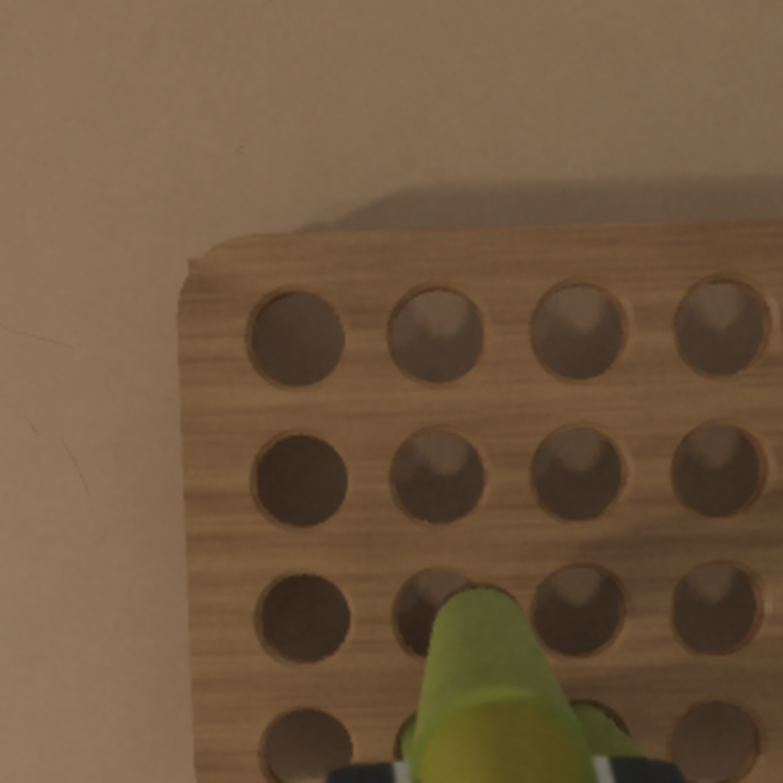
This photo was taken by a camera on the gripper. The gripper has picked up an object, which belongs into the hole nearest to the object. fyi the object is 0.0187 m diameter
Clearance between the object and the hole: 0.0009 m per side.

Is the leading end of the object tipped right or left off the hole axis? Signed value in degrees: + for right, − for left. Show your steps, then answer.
Leading end at (479, 626)
50 mm back along its center line: (484, 665)
If it were straight, that would be at (514, 665)
The difference has a component of 29.4 px left
At about 6.18 px/mm, that's 29.4 / 6.18 = 4.8 mm
Its rear end leans asin(4.8 / 50) = 6° that way, so its leading end points right
Answer: 6
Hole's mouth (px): (442, 617)
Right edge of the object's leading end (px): (520, 627)
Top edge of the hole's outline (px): (443, 571)
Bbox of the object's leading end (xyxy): [438, 586, 519, 666]
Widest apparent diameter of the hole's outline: 92 px
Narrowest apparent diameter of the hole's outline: 90 px
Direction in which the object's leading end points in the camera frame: [0.12, -0.13, 0.98]
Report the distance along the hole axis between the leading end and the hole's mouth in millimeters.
Can't tell exactly when looking along the axis: about 12 to 38 mm. A side view would help.
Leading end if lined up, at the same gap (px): (450, 628)
